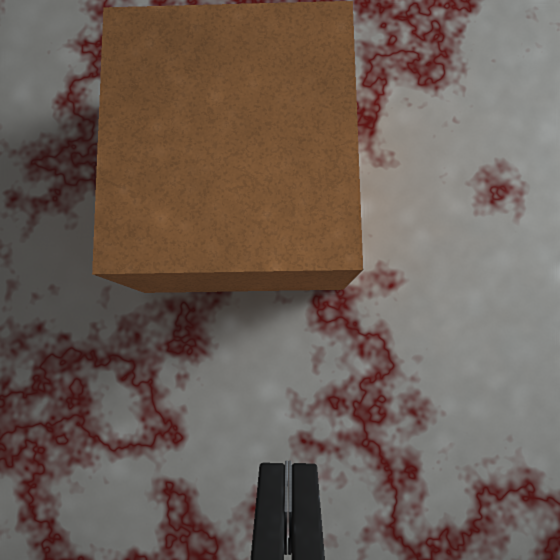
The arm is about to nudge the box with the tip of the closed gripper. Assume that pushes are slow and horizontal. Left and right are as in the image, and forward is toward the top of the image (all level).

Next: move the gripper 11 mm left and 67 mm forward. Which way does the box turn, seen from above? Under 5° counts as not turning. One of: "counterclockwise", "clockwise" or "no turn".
no turn
